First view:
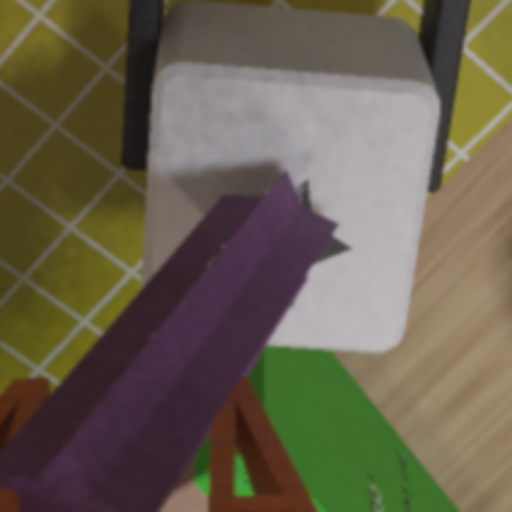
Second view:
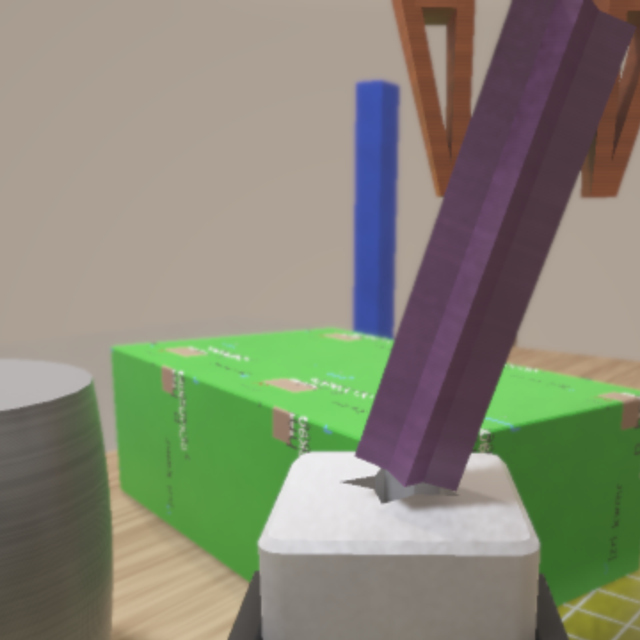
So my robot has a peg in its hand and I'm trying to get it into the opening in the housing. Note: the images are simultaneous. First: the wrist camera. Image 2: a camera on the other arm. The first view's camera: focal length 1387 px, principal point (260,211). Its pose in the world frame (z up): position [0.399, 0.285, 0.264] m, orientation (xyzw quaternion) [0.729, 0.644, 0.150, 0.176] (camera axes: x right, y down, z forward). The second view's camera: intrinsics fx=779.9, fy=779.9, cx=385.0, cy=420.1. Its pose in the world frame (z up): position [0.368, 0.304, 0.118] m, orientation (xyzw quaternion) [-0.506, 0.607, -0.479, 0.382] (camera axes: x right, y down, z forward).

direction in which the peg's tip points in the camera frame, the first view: [0.31, -0.39, 0.87]
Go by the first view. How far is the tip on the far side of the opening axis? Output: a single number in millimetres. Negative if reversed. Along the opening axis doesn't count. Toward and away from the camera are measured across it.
-5
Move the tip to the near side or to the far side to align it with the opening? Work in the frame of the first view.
far side
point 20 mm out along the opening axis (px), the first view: (279,307)
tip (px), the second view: (405,468)
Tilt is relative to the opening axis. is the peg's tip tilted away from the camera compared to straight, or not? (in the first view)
yes
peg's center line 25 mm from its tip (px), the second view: (454,335)
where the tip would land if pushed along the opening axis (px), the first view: (277,213)
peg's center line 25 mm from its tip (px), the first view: (224,299)
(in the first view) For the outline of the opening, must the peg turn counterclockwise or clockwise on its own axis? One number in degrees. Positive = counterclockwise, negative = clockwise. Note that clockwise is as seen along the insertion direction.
-16.4
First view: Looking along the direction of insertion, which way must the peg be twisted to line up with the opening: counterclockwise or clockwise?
clockwise
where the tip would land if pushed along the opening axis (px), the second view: (405,491)
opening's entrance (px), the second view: (403,482)
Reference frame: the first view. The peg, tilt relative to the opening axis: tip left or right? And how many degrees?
18.4° right
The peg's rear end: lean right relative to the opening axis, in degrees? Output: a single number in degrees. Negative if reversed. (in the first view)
-18.4
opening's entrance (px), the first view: (276,242)
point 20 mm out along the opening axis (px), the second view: (404,375)
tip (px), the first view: (278,226)
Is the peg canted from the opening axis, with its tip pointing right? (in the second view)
no
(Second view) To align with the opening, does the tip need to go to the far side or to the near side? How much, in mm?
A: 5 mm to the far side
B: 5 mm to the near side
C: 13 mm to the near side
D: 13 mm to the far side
A
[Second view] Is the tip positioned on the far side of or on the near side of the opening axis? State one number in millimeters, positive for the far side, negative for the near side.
-5
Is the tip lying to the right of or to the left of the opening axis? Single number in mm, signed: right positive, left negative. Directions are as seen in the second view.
0
